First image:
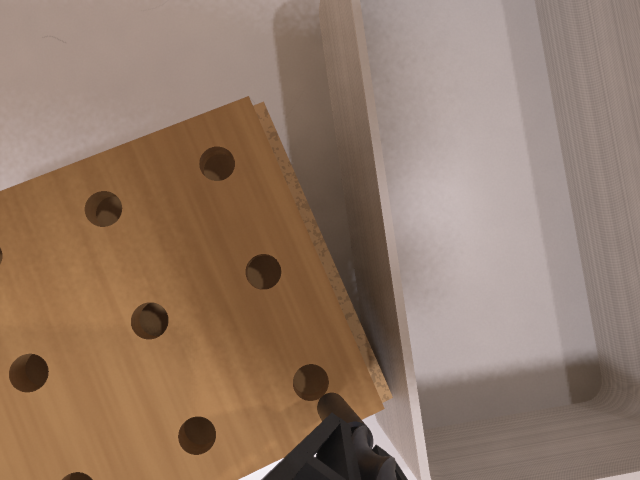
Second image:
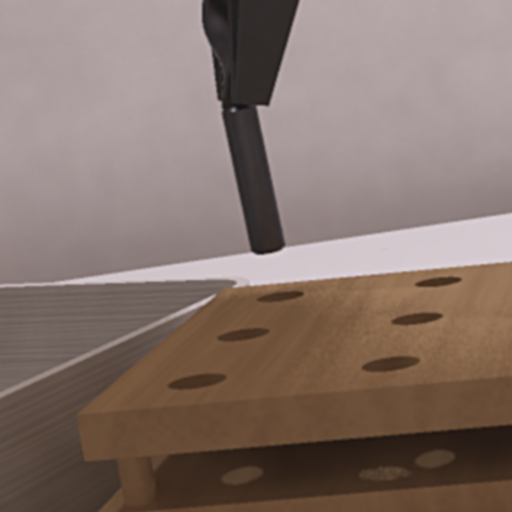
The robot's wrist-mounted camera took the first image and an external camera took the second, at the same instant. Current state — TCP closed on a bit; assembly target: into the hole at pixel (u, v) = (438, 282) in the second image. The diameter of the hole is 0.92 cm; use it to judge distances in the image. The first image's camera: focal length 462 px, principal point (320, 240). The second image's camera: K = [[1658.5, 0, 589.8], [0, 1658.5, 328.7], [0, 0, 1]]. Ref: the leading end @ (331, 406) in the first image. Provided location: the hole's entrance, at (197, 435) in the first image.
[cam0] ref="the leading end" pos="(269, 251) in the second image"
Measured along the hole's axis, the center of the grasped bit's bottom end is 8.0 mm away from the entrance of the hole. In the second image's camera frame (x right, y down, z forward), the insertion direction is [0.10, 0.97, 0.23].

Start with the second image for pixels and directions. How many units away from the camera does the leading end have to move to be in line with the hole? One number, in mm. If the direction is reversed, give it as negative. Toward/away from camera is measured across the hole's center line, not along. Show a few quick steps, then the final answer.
The second image: leading end at (269, 251), hole at (438, 282)
The first image: leading end at (331, 406), hole at (197, 435)
Let g be the gap along the axis, d the offset away from the second image's camera, and s the offset to the right in the second image
s ≈ -31.1 mm
In the second image it looks 9.8 mm out along the axis: 0.98 g + 0.19 d + 0.01 s = 9.8
In the first image it looks 24.7 mm across the axis (right is positive): 0.89 d - 0.46 s = 24.7
Solving: g = 8.1 mm, d = 11.7 mm
=> -11.7
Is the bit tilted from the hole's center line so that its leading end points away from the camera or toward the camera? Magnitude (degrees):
away, 1°
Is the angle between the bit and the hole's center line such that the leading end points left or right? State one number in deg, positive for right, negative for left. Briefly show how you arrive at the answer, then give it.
Leading end at (269, 251)
30 mm back along its center line: (236, 98)
If it were straight, that would be at (246, 96)
The difference has a component of 9.5 px left
At about 5.37 px/mm, that's 9.5 / 5.37 = 1.8 mm
Its tail end leans asin(1.8 / 30) = 3° that way, so its leading end points right
=> +3
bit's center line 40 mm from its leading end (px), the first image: (370, 464)
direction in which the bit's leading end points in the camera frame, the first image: [-0.13, 0.14, 0.98]
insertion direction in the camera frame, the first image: [-0.09, 0.09, 0.99]
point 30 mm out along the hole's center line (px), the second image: (418, 125)
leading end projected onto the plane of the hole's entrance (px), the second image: (275, 291)
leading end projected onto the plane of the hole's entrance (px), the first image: (327, 398)
